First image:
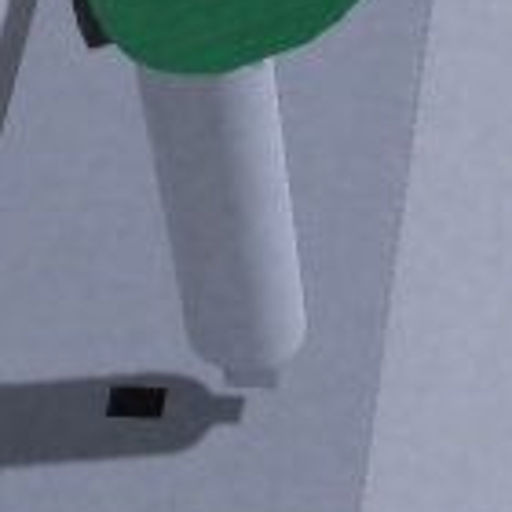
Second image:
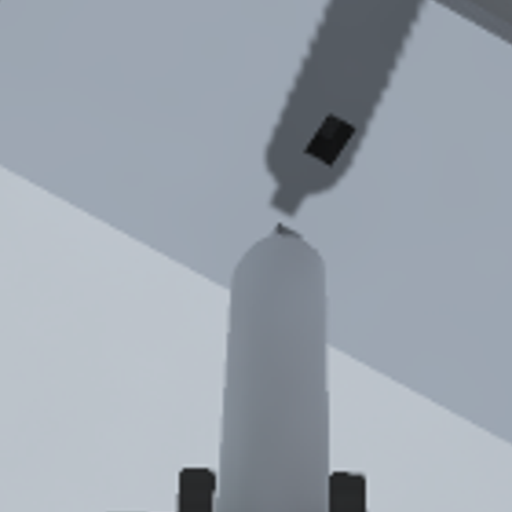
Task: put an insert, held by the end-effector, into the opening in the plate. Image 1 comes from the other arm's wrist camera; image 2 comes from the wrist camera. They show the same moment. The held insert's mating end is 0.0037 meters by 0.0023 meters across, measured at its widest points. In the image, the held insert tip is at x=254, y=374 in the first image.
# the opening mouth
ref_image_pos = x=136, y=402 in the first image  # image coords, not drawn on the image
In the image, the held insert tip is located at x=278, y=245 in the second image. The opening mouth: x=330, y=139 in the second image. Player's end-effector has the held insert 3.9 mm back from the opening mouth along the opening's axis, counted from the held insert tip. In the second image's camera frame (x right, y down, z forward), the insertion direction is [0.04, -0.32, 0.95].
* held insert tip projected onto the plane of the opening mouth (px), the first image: x=259, y=404
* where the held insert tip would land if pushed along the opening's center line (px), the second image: x=279, y=224
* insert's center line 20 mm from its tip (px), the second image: x=275, y=371
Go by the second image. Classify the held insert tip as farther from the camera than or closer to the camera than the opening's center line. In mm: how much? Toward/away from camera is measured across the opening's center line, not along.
7.8 mm farther
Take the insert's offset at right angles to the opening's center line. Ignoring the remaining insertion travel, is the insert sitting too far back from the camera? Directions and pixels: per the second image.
Yes.
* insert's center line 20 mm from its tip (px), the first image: x=226, y=203
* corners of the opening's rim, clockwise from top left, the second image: x=329, y=113, x=355, y=128, x=330, y=165, x=304, y=151
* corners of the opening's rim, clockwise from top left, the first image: x=112, y=385, x=166, y=388, x=160, y=418, x=106, y=415
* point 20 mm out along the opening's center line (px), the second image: x=334, y=250
